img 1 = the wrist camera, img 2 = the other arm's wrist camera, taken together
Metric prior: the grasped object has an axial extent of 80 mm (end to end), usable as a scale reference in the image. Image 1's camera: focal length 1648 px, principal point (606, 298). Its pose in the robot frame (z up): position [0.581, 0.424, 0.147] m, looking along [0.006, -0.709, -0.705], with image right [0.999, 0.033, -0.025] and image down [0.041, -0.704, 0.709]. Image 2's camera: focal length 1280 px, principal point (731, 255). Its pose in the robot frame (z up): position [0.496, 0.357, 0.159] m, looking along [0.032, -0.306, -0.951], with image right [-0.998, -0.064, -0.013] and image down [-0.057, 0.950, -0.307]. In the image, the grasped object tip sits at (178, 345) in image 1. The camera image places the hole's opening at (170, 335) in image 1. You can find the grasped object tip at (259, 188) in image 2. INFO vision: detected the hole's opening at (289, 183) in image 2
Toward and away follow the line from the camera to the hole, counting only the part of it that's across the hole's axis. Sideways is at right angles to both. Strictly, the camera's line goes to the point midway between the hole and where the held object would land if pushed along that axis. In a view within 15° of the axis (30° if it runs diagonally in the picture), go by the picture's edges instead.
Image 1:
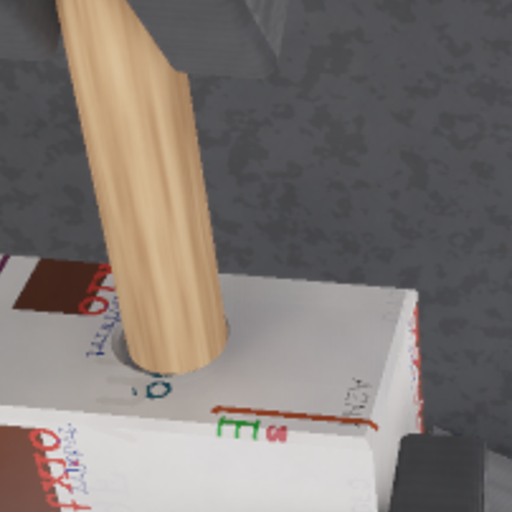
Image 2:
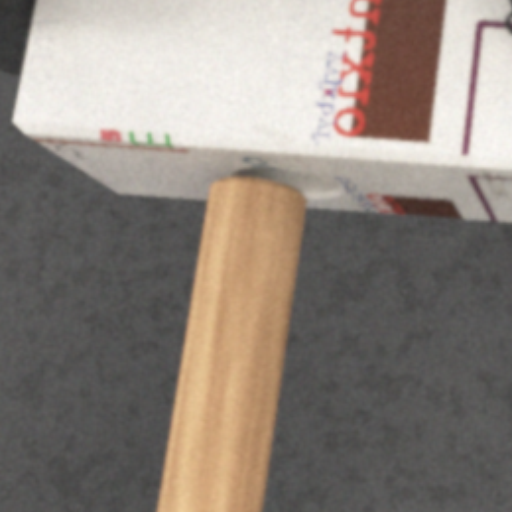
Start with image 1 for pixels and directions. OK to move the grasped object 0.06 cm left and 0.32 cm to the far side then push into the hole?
Yes. It's already straight, so go ahead.
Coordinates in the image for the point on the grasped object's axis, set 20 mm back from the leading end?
(145, 161)
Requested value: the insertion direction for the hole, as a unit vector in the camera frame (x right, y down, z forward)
[-0.03, 0.76, 0.65]
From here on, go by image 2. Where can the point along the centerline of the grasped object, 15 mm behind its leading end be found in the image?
(235, 346)
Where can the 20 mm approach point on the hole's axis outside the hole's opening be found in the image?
(258, 390)
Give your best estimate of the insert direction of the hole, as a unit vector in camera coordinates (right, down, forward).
[0.06, -0.97, 0.22]
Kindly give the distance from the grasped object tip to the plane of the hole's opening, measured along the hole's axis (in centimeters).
0.14 cm
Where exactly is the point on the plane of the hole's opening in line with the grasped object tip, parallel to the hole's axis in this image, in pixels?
(262, 174)
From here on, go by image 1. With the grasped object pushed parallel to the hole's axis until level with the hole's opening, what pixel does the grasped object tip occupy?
(180, 356)
